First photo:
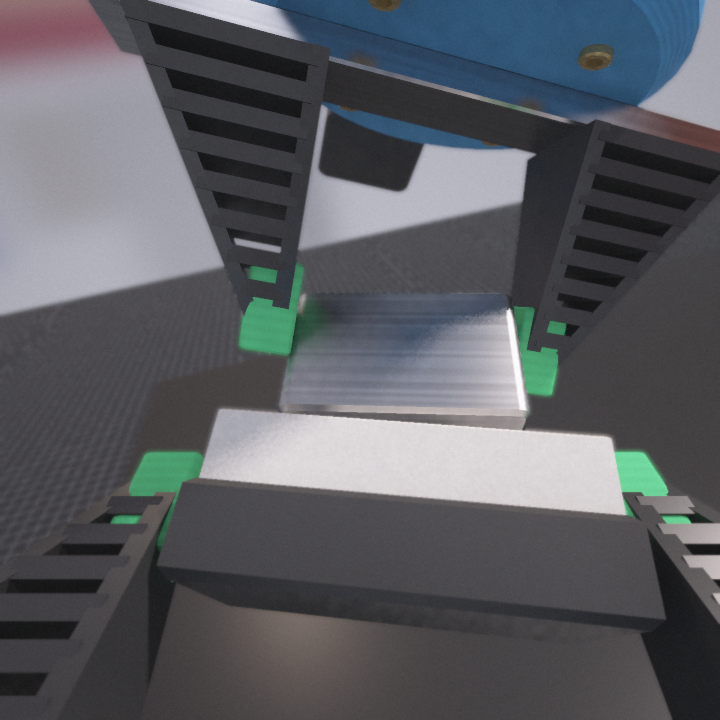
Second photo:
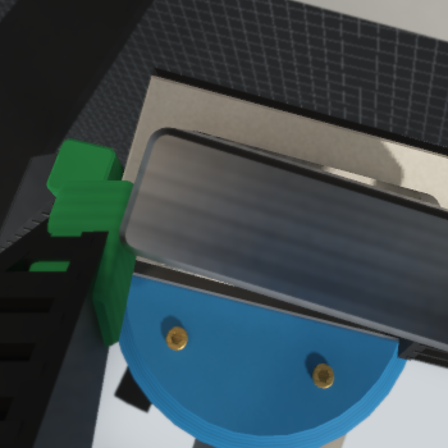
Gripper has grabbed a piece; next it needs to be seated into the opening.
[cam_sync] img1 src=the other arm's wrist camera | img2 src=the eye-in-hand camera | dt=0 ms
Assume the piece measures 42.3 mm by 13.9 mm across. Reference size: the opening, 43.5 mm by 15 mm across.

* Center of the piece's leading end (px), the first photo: (401,430)
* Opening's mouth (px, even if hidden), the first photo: (404,457)
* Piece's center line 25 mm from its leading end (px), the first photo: (403,322)
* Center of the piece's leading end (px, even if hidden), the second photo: (299,212)
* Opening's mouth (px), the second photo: (301,209)
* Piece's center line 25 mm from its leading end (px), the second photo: (321,240)
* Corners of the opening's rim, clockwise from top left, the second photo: (180,126), (444,198), (421,291), (154,220)
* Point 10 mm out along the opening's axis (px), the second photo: (309,221)
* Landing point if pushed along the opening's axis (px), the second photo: (296,206)
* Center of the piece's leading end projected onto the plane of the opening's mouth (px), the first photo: (399,457)
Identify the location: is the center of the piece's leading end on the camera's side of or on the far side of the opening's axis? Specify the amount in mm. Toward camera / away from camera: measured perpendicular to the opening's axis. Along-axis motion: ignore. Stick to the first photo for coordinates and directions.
Far side, 0.2 mm
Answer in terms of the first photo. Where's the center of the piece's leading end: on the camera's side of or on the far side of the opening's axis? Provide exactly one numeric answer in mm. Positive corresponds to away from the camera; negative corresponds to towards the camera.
0.2
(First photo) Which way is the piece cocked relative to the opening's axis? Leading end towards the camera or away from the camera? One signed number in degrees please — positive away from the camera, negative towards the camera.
-3
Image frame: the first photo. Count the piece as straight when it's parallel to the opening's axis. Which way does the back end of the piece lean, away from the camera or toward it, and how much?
Away from the camera, 3 degrees.
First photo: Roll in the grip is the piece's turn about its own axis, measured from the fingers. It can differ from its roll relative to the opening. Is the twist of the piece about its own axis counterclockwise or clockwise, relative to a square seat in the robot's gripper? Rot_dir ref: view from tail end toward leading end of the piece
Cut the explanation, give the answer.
Clockwise
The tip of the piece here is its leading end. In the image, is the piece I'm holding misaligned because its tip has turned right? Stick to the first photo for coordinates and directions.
Yes
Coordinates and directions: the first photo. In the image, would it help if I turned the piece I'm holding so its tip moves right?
No
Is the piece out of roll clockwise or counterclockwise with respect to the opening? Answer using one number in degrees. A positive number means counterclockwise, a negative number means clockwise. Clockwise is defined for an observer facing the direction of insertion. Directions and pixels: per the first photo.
-2
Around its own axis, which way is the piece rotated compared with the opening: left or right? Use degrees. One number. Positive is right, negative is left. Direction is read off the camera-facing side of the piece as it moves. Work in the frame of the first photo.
-2
